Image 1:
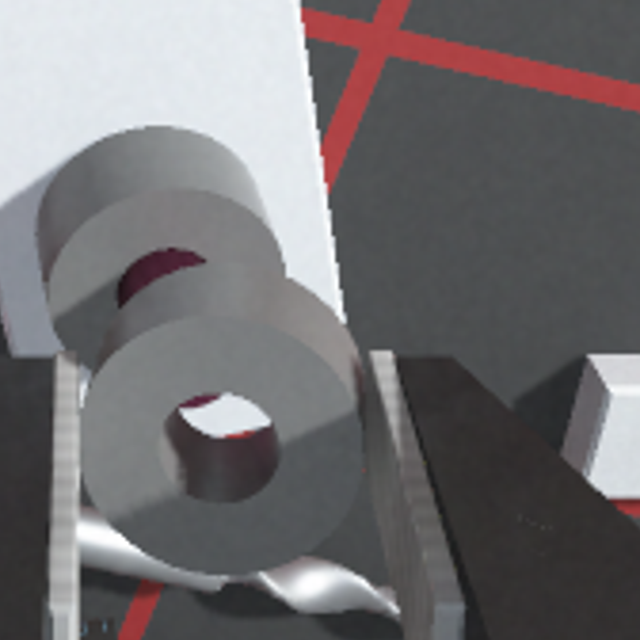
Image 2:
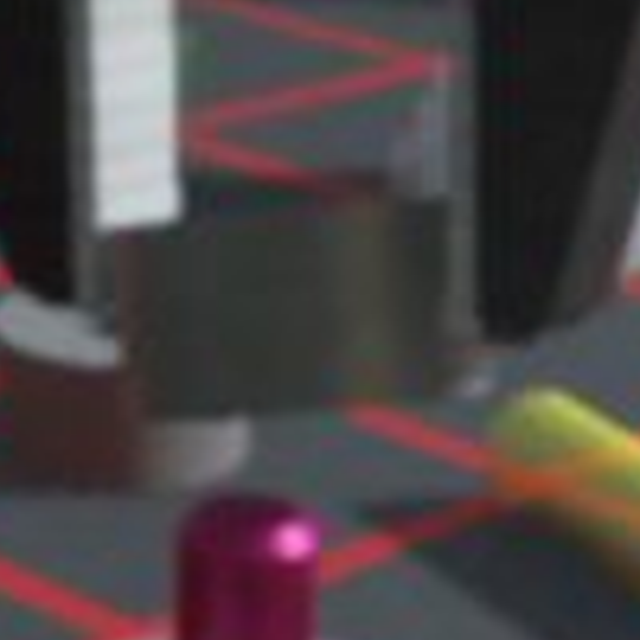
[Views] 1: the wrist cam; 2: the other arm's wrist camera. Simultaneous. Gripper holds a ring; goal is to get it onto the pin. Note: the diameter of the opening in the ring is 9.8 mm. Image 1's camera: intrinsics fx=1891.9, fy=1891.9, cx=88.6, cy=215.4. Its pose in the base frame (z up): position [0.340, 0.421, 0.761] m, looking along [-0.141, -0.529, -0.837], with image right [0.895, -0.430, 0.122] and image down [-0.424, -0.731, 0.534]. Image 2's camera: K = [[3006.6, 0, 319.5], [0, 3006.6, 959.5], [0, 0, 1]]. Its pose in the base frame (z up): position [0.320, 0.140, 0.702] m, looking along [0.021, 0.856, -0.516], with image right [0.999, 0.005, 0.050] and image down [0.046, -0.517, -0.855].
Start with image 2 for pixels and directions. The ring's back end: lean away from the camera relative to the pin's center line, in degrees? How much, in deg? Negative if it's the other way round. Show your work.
If it were straight, the ring would be seen about 69° from end-on
It's seen about 87° from end-on
Its back end leans 87 - 69 = 18° farther from the camera, so its leading end points closer to the camera
So: 18

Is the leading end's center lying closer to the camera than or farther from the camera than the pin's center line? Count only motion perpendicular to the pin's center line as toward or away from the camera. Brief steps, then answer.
Image 2: leading end at (307, 406), pin at (248, 513)
Image 1: leading end at (228, 386), pin at (190, 376)
Let g be the gap along the axis, d the offset away from image 2's camera, and s the offset to the right in image 2
s ≈ 3.4 mm
In image 2 it looks 6.8 mm out along the axis: 0.92 g + 0.39 d = 6.8
In image 1 it looks 1.7 mm out along the axis: 0.62 g - 0.76 d - 0.16 s = 1.7
Solving: g = 6.4 mm, d = 2.3 mm
So: Farther

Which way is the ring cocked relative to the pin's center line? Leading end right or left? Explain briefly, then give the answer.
Leading end at (307, 406)
10 mm back along its center line: (294, 243)
If it were straight, that would be at (315, 250)
The difference has a component of 21.1 px left
At about 16.27 px/mm, that's 21.1 / 16.27 = 1.3 mm
Its back end leans asin(1.3 / 10) = 7° that way, so its leading end points right
So: Right

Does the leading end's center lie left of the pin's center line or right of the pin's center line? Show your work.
Leading end at (307, 406), pin at (248, 513)
Gap along the axis ≈ 6.4 mm
Pushed straight on, it lands at (303, 502)
Its miss has a component of 54.3 px right
Scale that way ≈ 15.76 px/mm
Offset = 54.3 / 15.76 = 3.4 mm
So: Right

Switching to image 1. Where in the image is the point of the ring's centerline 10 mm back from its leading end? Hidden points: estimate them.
(220, 438)

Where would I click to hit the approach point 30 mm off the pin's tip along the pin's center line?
(256, 614)

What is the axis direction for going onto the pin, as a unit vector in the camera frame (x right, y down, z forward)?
[-0.12, -0.53, 0.84]

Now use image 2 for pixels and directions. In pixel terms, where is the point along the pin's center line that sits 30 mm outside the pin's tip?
(267, 31)

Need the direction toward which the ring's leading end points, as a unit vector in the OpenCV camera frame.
[0.08, 0.97, 0.23]

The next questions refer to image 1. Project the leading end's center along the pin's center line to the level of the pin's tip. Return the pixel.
(215, 342)

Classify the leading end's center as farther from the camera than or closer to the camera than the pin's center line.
Closer
